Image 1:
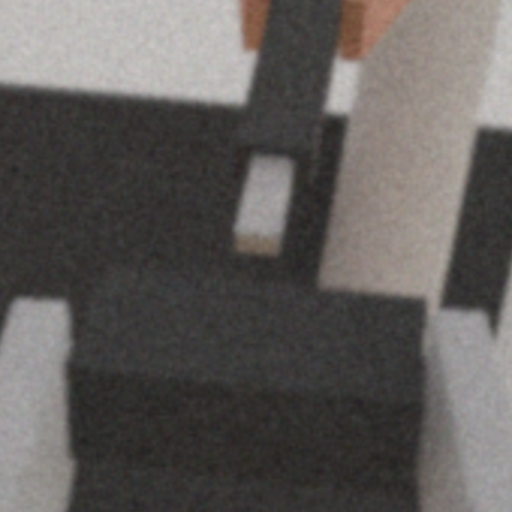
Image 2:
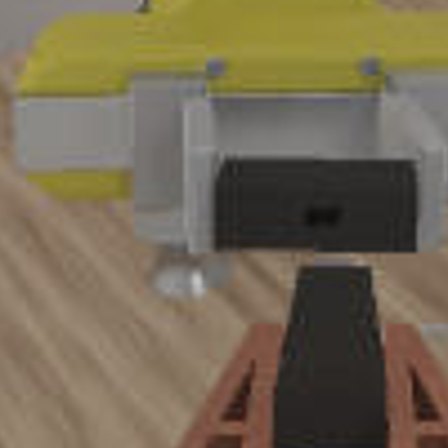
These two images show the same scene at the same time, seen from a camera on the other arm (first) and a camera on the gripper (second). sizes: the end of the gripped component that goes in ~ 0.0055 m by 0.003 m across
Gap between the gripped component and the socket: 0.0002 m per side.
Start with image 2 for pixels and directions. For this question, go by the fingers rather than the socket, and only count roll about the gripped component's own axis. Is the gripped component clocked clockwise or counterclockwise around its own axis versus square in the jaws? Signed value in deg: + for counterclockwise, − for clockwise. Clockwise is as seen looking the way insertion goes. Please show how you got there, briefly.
Across its tip, its midline runs from [318, 264] to [352, 264]
Square in the fingers, that would run from [318, 264] to [352, 264]
So it's rolled about 0°
So: 0
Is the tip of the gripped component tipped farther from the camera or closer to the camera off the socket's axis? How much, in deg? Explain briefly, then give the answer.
Tip at [335, 264]
50 mm back along its center line: [333, 348]
If it were straight, that would be at [332, 401]
The difference has a component of 50.6 px closer to the camera
At about 7.08 px/mm, that's 50.6 / 7.08 = 7.1 mm
Its back end leans asin(7.1 / 50) = 8° that way, so its tip points farther from the camera
So: Farther, 8°
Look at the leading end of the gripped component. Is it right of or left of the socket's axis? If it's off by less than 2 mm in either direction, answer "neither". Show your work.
Tip at [335, 264], socket at [322, 217]
Gap along the axis ≈ 18.5 mm
Pushed straight in, it lands at [336, 228]
Its miss has a component of 14.8 px right
Scale that way ≈ 5.67 px/mm
Offset = 14.8 / 5.67 = 2.6 mm
So: Right
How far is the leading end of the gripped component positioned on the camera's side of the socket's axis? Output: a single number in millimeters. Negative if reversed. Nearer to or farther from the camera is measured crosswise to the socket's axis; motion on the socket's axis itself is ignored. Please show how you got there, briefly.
Image 2: tip at [335, 264], socket at [322, 217]
Image 1: tip at [256, 243], socket at [255, 317]
Let g be the gap along the axis, d the offset away from image 2's camera, and s the offset to the right in image 2
s ≈ 2.6 mm
In image 2 it looks 7.7 mm out along the axis: 0.32 g + 0.95 d - 0.02 s = 7.7
In image 1 it looks 9.1 mm out along the axis: 0.59 g - 0.79 d - 0.16 s = 9.1
Solving: g = 18.6 mm, d = 1.9 mm
So: -1.9
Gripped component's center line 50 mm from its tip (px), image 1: [300, 44]
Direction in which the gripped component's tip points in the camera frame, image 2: [0.00, -0.11, 0.99]
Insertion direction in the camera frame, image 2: [0.00, -0.25, 0.97]
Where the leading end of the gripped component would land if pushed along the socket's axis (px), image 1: [233, 328]
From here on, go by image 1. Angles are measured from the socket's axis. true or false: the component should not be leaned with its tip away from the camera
true
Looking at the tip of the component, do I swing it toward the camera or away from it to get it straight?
Toward
